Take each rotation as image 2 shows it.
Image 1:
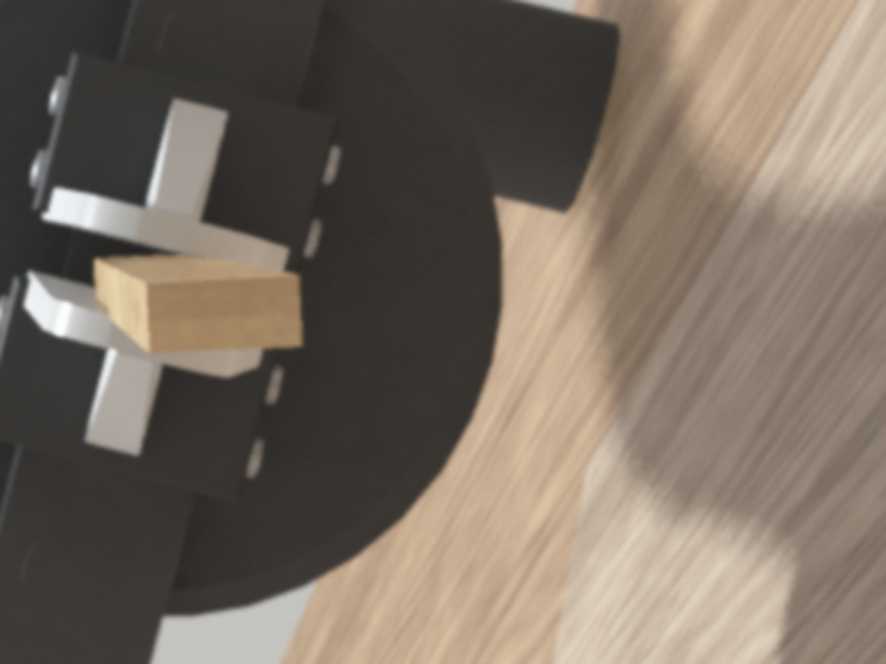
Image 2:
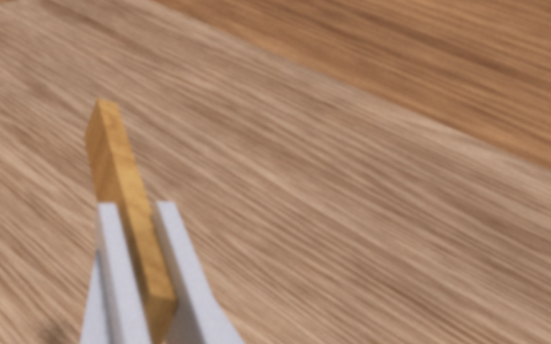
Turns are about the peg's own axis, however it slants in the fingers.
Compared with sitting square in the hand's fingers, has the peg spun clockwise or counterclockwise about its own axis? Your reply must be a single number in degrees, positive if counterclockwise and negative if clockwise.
-17.4
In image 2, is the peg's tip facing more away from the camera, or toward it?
Away
